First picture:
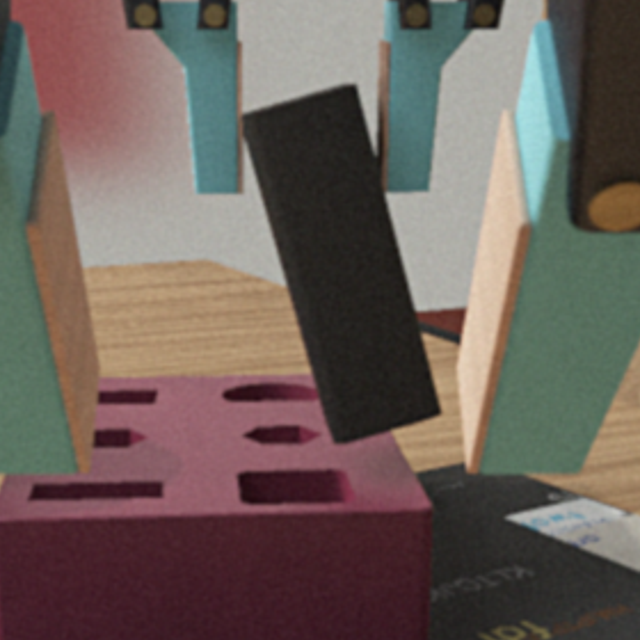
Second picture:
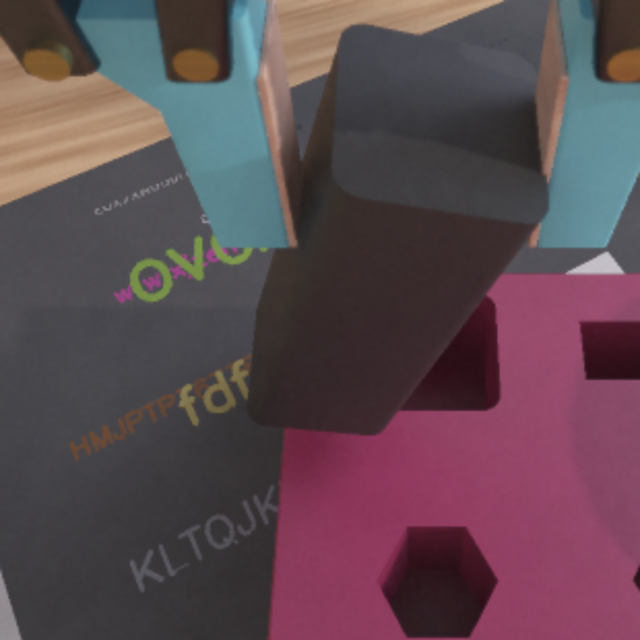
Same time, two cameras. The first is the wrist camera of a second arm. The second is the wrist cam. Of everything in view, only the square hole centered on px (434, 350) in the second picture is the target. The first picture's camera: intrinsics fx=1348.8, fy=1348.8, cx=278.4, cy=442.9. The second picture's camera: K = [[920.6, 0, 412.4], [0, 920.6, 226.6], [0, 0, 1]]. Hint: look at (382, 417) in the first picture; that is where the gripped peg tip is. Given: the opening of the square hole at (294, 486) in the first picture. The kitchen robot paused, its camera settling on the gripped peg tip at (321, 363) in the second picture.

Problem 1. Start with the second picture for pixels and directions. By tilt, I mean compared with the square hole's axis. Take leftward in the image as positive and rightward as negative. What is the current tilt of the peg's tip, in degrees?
16°
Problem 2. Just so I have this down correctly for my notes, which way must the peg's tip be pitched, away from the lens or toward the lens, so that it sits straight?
Toward
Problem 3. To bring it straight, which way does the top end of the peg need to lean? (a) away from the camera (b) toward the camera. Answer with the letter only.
a
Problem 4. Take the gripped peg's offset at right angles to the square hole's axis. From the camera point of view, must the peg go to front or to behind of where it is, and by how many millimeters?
To behind, 8 mm
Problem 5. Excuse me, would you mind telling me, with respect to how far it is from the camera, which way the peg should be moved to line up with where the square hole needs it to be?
Farther from the camera
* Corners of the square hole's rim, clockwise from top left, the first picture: (236, 471), (344, 468), (357, 502), (240, 505)
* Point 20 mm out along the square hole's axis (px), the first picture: (294, 405)
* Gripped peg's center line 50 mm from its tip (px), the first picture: (327, 218)
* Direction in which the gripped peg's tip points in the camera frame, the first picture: [0.27, 0.92, 0.26]
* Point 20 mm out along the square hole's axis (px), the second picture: (436, 305)
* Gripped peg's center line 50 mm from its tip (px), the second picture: (385, 234)
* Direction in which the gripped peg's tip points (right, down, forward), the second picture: [-0.27, 0.51, 0.82]
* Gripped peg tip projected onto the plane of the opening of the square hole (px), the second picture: (327, 392)
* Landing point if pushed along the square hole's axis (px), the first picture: (381, 472)
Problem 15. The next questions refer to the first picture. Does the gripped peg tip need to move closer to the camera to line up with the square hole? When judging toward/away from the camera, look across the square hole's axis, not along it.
Yes
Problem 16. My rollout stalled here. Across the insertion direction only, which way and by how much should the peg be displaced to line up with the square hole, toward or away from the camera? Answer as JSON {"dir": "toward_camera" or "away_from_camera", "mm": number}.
{"dir": "toward_camera", "mm": 12}
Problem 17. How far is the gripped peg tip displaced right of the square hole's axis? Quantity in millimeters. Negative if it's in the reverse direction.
+21
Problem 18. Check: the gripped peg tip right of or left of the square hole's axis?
Right
